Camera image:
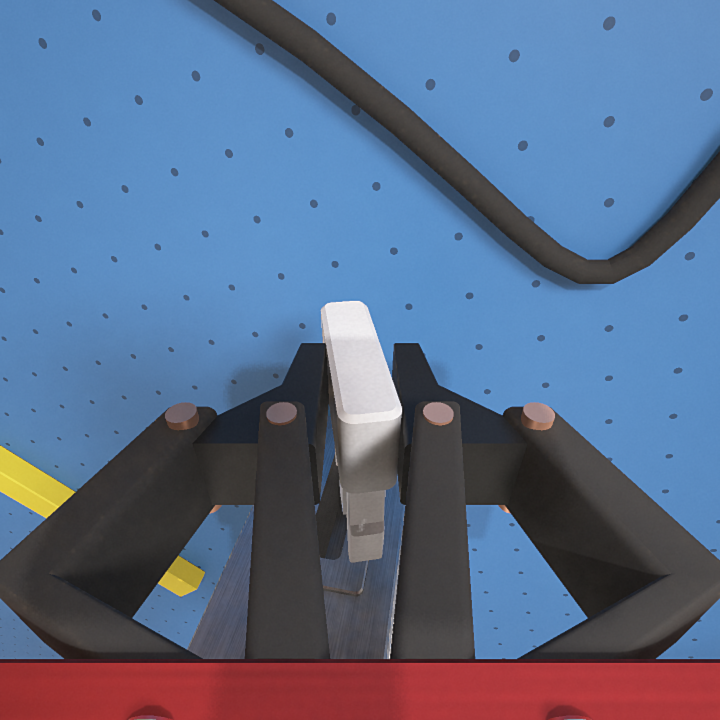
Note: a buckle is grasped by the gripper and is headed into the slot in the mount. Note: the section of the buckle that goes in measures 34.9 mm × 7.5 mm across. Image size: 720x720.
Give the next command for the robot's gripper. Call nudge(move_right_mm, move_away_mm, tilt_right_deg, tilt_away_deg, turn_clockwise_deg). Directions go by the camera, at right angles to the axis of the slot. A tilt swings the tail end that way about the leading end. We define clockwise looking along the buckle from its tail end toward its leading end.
nudge(-4.6, 6.5, 0, 0, 20)
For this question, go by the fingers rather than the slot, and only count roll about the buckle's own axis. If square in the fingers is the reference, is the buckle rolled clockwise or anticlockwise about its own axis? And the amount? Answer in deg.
Anticlockwise, 9°
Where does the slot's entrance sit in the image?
(338, 495)
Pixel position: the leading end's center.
(356, 502)
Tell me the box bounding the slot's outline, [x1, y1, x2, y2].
[303, 444, 366, 561]
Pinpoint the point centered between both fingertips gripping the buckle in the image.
(360, 372)
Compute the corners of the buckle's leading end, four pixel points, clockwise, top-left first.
(335, 456), (361, 453), (382, 558), (349, 563)
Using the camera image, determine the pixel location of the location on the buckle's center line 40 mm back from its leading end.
(355, 377)
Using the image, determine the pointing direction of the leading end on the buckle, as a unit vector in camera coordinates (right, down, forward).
[0.00, 0.81, 0.59]
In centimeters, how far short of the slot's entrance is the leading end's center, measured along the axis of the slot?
0.57 cm
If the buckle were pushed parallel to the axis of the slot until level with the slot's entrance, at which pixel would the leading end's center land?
(356, 515)
